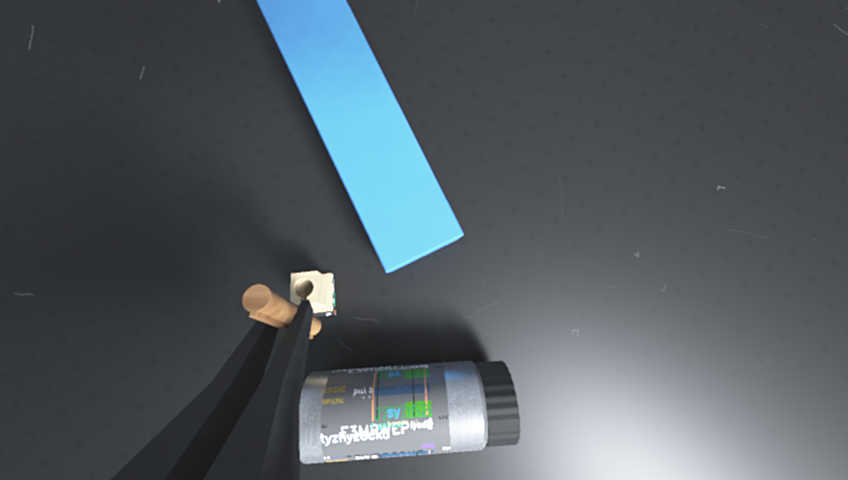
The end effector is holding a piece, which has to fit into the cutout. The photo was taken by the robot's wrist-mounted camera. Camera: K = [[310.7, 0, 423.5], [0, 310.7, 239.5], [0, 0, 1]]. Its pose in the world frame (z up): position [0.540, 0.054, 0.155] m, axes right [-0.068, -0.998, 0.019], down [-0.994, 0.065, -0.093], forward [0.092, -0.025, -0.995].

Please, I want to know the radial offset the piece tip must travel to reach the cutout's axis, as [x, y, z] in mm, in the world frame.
[15.9, 4.9, -3.7]
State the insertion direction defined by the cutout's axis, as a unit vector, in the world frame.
[-0.23, -0.01, -0.97]
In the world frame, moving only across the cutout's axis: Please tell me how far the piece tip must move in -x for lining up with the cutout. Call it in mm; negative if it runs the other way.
-15.9
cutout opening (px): (303, 287)
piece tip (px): (312, 326)
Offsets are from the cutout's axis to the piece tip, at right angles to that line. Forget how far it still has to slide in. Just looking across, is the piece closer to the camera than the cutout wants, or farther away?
closer
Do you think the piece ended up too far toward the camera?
Yes
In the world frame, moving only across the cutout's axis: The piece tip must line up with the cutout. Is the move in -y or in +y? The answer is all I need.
+y
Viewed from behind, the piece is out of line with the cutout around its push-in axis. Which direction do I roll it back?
Counterclockwise
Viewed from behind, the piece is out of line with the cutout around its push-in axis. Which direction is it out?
Clockwise
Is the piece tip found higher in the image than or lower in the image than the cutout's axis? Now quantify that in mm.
13.7 mm lower
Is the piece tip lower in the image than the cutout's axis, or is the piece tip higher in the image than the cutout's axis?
lower
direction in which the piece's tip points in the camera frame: [-0.02, 0.41, 0.91]
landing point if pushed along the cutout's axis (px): (313, 326)
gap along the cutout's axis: 1.7 mm
